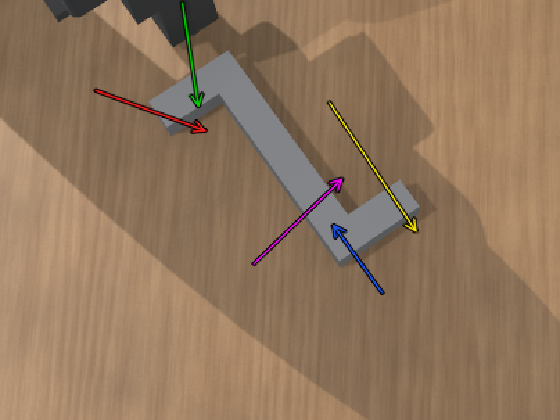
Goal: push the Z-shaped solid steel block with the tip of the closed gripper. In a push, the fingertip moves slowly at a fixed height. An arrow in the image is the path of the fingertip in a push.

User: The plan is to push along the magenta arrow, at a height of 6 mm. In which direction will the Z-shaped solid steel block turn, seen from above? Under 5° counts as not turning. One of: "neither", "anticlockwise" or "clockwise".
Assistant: anticlockwise
